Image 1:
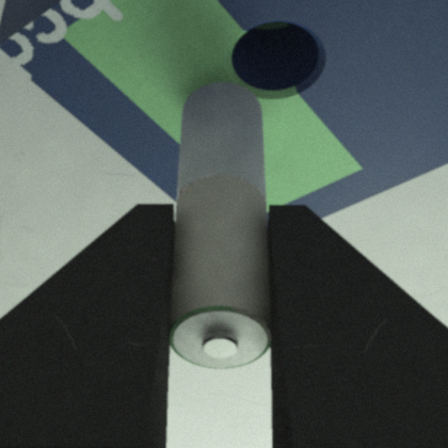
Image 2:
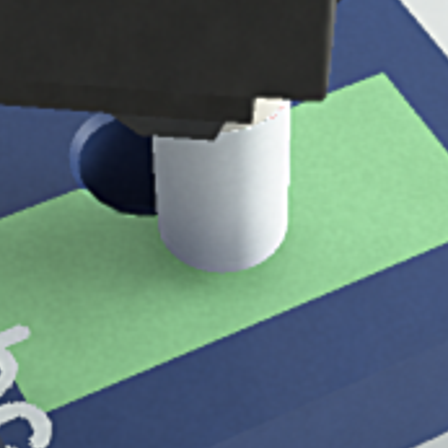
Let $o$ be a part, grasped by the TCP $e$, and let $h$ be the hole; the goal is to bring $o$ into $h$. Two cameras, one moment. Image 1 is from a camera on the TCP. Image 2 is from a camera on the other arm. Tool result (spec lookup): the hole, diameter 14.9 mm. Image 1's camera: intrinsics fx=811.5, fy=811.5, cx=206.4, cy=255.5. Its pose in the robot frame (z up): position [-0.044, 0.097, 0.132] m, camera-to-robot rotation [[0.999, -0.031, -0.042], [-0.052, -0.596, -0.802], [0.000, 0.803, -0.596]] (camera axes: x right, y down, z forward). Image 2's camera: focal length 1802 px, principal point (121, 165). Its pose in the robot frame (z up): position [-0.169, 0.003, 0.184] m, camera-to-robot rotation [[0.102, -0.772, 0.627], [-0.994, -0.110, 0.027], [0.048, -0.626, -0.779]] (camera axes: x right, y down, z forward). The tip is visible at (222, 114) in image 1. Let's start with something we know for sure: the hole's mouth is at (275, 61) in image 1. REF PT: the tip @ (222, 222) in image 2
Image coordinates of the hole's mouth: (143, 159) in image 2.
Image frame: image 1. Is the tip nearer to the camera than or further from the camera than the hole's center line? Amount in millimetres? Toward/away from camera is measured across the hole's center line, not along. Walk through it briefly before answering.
Image 1: tip at (222, 114), hole at (275, 61)
Image 2: tip at (222, 222), hole at (143, 159)
Let g be the gap along the axis, d the offset away from image 1's camera, and s the offset to the right in image 1
s ≈ -9.6 mm
In image 1 it looks 8.2 mm out along the axis: 0.64 g + 0.76 d + 0.04 s = 8.2
In image 2 it looks 9.4 mm across the axis (right is positive): 1.0 d = 9.4
Solving: g = 2.2 mm, d = 9.4 mm
Answer: 9.4 mm further
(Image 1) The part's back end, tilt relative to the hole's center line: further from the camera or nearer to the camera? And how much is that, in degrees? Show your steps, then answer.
Tip at (222, 114)
50 mm back along its center line: (220, 340)
If it were straight, that would be at (225, 360)
The difference has a component of 18.6 px nearer to the camera
At about 3.62 px/mm, that's 18.6 / 3.62 = 5.1 mm
Its back end leans asin(5.1 / 50) = 6° that way, so its tip points further from the camera
Answer: 6° nearer
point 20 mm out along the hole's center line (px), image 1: (281, 146)
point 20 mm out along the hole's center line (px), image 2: (153, 41)
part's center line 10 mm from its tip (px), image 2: (221, 165)
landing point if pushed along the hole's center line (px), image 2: (220, 233)
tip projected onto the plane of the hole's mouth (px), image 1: (222, 106)
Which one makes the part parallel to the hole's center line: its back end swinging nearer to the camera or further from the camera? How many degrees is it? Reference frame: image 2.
1° further
